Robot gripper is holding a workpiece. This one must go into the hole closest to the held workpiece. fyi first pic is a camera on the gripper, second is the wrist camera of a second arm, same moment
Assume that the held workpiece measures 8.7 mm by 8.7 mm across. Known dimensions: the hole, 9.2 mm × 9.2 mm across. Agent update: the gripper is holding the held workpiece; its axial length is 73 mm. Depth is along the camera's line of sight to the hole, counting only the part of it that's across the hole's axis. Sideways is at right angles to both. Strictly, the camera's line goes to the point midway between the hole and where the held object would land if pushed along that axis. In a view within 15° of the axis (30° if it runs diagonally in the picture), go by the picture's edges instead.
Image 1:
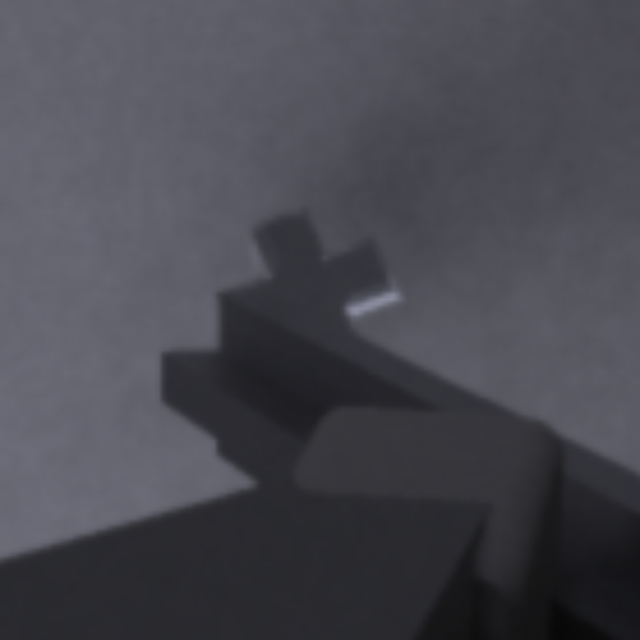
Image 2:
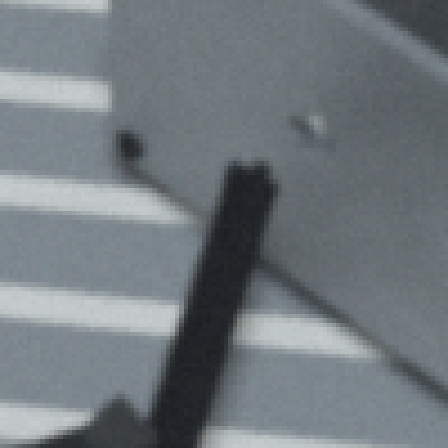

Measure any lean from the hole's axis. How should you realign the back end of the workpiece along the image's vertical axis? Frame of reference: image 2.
Tilt it up
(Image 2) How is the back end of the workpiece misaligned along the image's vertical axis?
Tilted down
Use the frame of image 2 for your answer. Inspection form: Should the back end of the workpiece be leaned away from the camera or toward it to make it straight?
The back end should be leaned 11.7° away from the camera.
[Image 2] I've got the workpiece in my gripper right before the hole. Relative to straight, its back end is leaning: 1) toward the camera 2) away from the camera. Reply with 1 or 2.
1
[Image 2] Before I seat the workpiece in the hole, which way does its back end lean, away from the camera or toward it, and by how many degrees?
Toward the camera, by 11.7 degrees.
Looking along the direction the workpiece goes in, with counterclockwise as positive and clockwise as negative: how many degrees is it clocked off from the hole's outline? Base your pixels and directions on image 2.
-24.5°
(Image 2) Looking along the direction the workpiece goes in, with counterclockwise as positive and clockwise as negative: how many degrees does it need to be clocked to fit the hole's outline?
24.5°
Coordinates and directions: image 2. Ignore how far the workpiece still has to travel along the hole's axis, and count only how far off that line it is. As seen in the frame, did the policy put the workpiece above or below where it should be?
Above
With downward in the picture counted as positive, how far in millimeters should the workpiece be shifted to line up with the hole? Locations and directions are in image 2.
+1 mm
